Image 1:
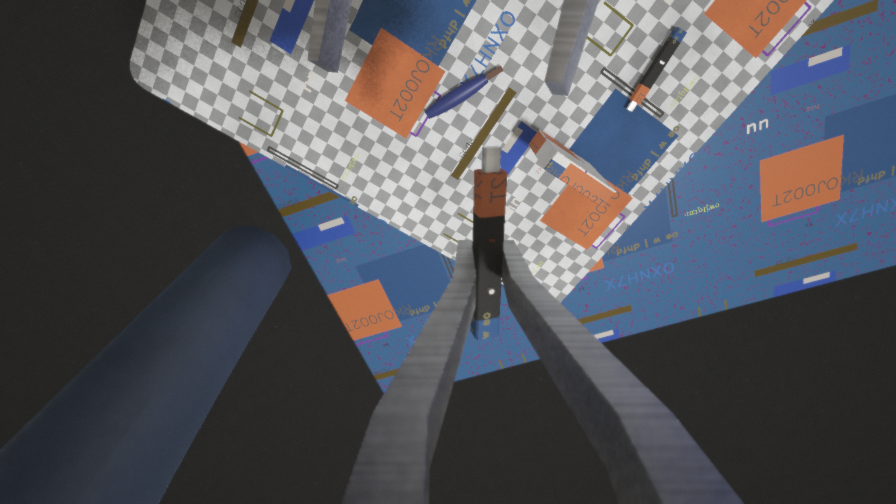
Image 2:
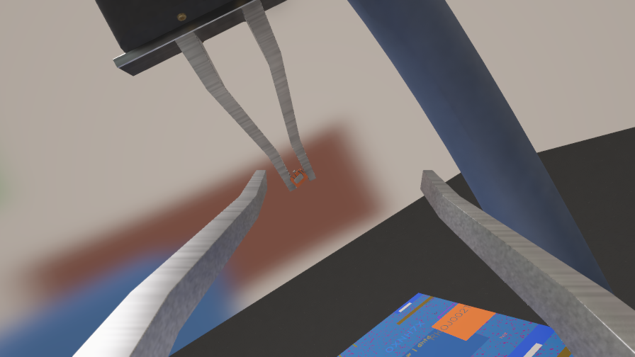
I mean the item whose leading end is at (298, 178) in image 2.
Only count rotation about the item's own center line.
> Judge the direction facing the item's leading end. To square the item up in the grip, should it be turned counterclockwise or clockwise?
clockwise
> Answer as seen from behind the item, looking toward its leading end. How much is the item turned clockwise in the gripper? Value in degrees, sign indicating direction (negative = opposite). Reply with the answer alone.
18
